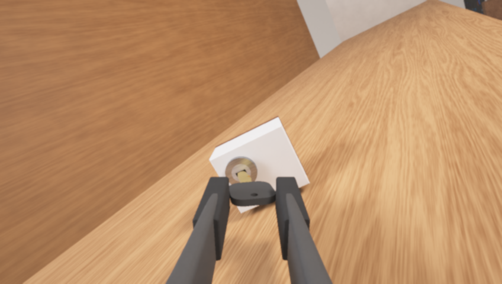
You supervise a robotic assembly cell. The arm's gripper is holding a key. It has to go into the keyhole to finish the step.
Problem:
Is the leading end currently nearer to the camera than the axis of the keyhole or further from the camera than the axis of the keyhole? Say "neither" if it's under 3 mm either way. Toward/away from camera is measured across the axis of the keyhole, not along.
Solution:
neither
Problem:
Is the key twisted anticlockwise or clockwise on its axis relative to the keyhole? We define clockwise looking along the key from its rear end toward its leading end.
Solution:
Clockwise
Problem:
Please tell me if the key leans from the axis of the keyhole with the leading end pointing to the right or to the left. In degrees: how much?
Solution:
Left, 11°
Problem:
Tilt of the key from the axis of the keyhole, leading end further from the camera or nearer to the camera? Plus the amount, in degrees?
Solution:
Further, 7°
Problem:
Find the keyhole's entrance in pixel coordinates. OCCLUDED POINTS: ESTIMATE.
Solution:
[241, 173]
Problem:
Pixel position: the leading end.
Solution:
[242, 173]
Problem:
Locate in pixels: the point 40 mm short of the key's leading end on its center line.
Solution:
[253, 197]
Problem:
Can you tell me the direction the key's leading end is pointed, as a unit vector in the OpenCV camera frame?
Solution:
[-0.20, -0.19, 0.96]
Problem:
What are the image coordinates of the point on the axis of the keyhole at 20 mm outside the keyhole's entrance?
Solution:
[238, 186]
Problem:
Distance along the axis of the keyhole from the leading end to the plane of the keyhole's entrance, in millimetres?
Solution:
1.7 mm
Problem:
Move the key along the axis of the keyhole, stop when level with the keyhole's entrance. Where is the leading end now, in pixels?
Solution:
[242, 172]
